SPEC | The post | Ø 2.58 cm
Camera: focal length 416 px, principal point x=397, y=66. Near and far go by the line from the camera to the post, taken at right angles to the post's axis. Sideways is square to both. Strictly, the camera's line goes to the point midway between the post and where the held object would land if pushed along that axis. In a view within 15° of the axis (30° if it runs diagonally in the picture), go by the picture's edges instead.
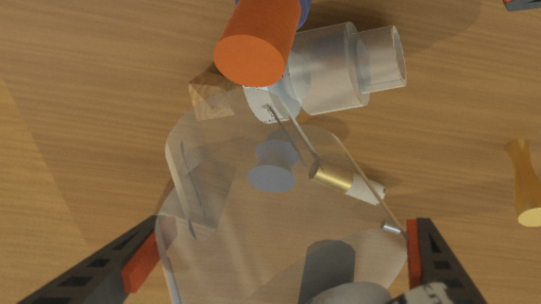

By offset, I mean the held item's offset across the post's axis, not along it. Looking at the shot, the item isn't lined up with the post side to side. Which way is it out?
Right
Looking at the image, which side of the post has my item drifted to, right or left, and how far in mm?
Right, 3.1 mm
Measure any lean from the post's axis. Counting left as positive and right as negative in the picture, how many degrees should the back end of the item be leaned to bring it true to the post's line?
30°
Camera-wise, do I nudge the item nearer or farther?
farther
